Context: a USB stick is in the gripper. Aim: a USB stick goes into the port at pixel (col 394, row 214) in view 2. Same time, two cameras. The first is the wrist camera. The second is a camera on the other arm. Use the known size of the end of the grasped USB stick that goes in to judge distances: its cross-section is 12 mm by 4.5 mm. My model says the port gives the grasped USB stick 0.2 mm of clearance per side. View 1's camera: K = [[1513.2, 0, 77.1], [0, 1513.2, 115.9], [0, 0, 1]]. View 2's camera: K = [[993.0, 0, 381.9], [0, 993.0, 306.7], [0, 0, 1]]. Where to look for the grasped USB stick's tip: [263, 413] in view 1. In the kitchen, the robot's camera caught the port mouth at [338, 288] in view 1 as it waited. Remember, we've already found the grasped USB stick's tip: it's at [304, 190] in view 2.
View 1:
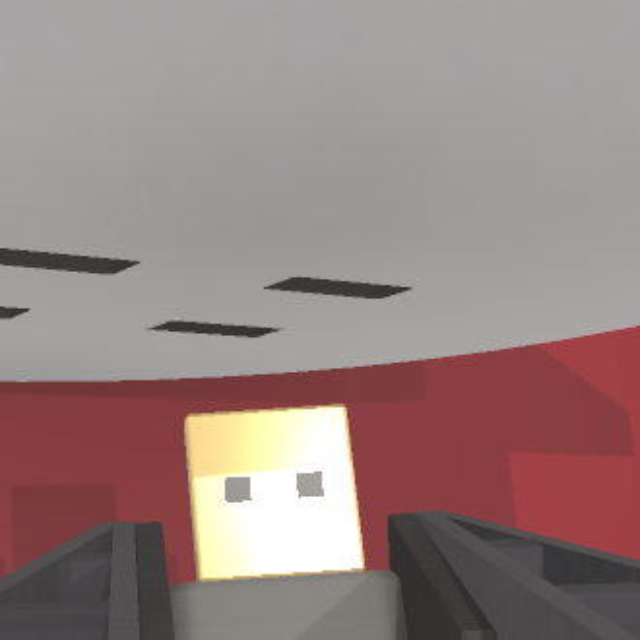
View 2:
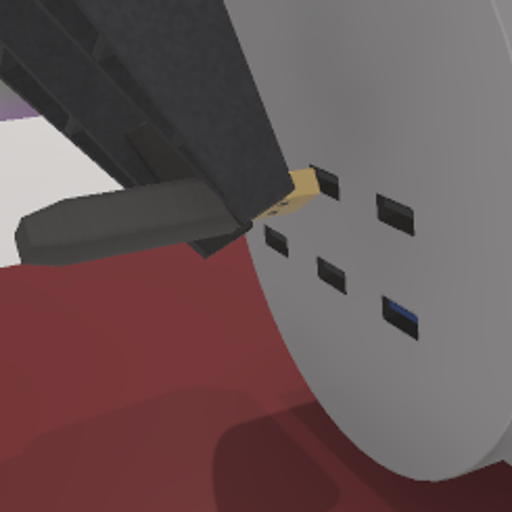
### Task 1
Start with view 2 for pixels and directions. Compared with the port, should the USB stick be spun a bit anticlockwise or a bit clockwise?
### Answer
clockwise

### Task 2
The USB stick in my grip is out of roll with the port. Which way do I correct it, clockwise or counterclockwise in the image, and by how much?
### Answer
Clockwise, by 30°.
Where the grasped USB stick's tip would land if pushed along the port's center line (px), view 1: [253, 267]
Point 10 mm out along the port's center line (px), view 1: [348, 408]
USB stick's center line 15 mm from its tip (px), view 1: [284, 621]
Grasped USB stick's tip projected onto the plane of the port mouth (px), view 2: [361, 178]
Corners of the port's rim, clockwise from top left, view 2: [375, 192], [413, 209], [414, 237], [377, 219]

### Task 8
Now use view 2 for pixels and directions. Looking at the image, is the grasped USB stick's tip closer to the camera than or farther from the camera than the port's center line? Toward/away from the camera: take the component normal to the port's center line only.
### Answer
Farther

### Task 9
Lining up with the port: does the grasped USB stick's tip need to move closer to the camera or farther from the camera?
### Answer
Closer

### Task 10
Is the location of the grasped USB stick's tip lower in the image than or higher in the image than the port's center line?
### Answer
Higher

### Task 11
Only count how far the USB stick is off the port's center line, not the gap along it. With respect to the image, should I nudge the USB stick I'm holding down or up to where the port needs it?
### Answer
down
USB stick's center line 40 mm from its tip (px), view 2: [72, 232]

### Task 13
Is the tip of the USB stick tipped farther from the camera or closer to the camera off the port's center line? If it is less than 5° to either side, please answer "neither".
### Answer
neither
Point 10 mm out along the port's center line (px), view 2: [342, 226]

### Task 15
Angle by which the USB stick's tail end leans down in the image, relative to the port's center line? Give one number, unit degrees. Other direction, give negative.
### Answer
-1

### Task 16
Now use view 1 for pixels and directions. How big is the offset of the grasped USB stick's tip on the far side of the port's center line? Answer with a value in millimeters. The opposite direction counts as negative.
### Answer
-9.8
